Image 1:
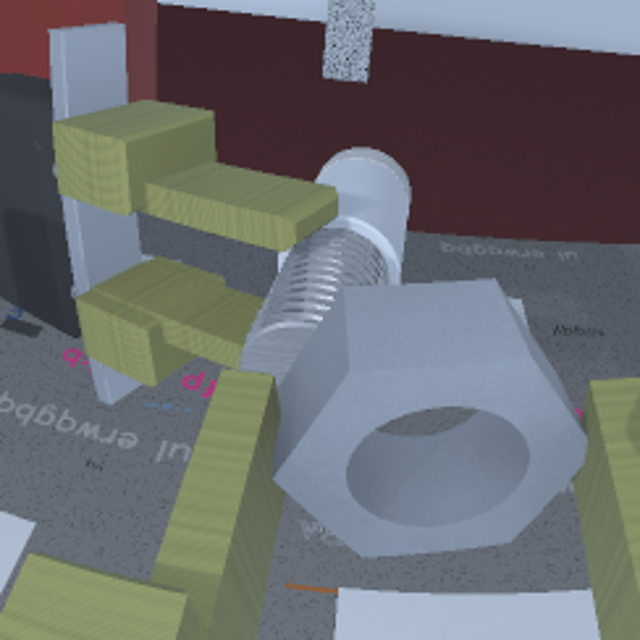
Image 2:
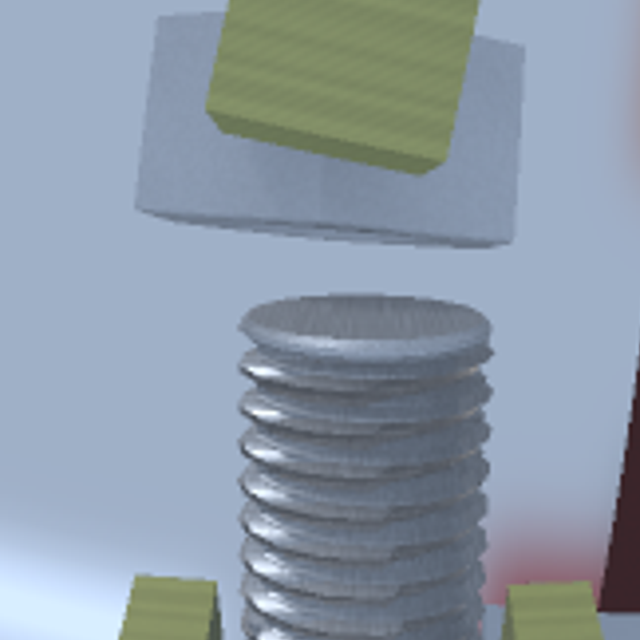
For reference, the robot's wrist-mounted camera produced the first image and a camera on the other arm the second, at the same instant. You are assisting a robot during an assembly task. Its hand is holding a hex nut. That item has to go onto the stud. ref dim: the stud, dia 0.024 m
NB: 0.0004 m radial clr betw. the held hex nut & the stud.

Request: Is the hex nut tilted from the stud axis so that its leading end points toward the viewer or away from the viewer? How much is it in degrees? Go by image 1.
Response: 2 deg toward

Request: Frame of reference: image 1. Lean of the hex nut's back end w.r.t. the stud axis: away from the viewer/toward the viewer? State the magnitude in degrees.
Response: 2 deg away

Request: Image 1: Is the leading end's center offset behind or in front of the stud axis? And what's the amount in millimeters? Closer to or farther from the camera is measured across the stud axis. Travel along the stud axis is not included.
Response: 7.8 mm in front

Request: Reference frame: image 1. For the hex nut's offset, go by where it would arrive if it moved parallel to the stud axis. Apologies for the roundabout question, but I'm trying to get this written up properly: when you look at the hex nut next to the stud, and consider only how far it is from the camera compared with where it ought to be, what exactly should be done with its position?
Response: Move it farther from the camera

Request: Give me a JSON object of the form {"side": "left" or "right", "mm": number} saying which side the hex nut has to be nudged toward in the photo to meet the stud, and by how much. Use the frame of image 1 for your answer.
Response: {"side": "left", "mm": 18.4}

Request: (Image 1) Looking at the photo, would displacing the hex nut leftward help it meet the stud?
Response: Yes

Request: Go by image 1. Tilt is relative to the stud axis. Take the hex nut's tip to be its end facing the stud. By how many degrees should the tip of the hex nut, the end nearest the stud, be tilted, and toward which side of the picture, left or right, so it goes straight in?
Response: 10° to the right

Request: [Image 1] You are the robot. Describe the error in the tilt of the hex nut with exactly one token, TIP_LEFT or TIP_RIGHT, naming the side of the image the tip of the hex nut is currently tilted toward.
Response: TIP_LEFT

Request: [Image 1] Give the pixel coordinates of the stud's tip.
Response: (304, 379)

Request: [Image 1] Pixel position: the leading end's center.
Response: (418, 382)

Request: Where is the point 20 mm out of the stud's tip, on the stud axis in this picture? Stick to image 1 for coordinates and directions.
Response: (281, 453)

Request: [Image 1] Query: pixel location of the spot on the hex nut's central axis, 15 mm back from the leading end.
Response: (433, 446)

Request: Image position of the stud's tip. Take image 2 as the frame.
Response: (366, 315)

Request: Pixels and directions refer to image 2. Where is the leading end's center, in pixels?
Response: (326, 234)

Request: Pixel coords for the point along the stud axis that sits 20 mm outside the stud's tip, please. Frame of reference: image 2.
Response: (369, 98)

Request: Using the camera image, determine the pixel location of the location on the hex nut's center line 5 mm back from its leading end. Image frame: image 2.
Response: (330, 189)

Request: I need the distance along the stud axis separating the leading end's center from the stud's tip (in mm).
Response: 5.2

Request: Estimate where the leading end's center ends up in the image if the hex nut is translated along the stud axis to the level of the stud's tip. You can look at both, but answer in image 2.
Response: (325, 280)

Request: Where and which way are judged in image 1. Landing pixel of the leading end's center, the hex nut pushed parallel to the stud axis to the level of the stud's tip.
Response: (419, 364)
